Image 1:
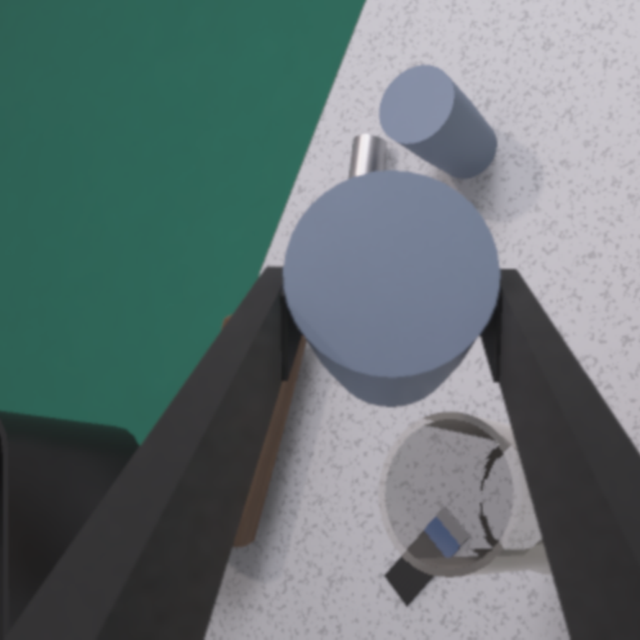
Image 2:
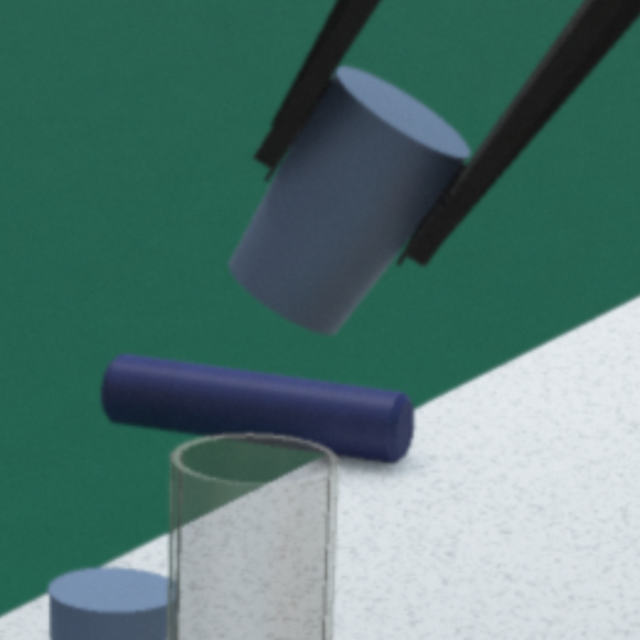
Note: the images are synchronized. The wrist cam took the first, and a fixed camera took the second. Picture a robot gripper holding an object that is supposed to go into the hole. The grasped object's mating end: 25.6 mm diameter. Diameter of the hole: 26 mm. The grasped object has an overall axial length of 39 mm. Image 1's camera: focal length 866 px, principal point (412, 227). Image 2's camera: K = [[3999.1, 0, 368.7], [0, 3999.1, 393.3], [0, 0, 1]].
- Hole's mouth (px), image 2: (255, 459)

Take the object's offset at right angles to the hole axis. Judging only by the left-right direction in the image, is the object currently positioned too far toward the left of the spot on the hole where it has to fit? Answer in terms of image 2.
No

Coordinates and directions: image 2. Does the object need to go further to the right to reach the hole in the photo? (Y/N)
N
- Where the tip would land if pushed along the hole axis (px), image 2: (279, 419)

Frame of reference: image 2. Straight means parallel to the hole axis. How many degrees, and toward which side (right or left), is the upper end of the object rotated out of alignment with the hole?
30° to the right

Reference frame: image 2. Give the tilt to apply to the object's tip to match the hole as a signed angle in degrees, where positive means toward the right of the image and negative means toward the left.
+30°
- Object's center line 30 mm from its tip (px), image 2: (374, 156)
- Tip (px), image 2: (283, 296)
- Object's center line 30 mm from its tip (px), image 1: (391, 290)

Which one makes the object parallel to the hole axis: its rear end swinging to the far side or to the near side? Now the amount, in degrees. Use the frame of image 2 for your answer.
Far side, 3°

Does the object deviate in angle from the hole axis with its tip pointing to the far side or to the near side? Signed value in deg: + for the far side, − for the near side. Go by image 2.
3
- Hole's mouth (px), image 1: (446, 492)
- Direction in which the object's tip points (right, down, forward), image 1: [-0.03, 0.35, 0.94]

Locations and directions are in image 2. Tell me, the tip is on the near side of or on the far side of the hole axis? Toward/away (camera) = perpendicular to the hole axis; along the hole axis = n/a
Far side

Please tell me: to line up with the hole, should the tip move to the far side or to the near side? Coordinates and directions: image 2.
Near side
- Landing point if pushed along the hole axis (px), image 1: (450, 362)
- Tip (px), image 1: (391, 340)
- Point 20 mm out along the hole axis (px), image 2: (258, 346)
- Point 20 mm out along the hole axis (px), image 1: (391, 487)
